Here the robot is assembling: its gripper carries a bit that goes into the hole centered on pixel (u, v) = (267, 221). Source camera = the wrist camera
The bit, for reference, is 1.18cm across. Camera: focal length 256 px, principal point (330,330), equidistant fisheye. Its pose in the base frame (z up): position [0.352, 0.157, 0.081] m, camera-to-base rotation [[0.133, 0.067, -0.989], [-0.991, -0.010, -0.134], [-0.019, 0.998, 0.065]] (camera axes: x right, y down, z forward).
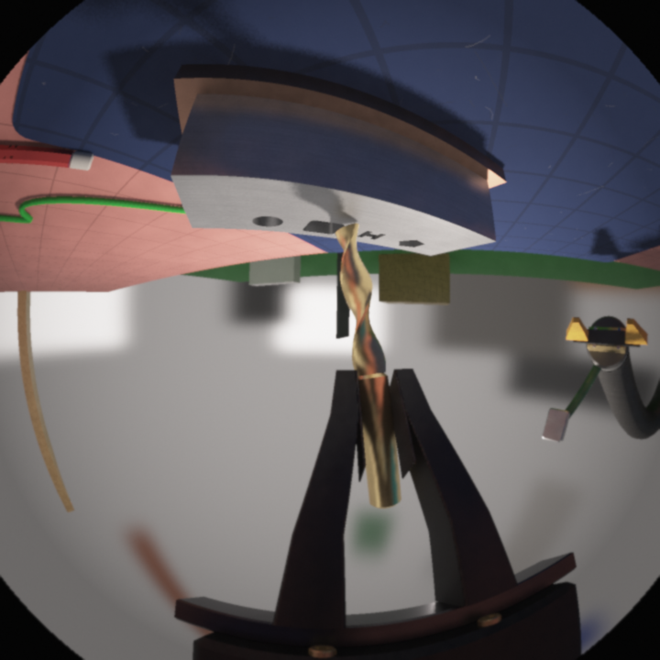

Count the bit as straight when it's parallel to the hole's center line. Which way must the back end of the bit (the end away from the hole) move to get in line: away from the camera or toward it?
Away from the camera
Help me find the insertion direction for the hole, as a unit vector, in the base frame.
[0.00, 0.00, -1.00]
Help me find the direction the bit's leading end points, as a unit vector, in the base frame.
[-0.30, 0.10, -0.95]
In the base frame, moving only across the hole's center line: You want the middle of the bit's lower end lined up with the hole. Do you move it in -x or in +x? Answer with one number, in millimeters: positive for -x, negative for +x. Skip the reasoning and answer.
+1.6
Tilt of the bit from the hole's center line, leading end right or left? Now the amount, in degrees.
left, 6.3 degrees
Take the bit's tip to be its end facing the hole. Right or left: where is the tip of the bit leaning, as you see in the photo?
left
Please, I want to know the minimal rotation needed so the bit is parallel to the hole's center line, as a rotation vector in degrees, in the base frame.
[-6, -18, 0]
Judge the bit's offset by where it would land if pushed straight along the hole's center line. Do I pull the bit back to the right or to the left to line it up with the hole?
left
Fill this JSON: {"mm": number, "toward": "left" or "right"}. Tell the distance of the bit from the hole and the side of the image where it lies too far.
{"mm": 33.4, "toward": "right"}
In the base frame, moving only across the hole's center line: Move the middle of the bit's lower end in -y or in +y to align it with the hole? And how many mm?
+y, 33.3 mm
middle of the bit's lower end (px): (346,229)
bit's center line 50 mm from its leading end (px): (366,347)
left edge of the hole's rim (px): (252,222)
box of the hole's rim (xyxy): [252, 216, 283, 226]
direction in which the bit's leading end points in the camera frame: [-0.12, -0.97, 0.22]
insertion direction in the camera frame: [0.02, -1.00, -0.07]
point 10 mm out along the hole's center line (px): (266,244)
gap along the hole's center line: 2.7 mm
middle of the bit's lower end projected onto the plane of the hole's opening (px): (346,223)
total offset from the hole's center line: 33.4 mm
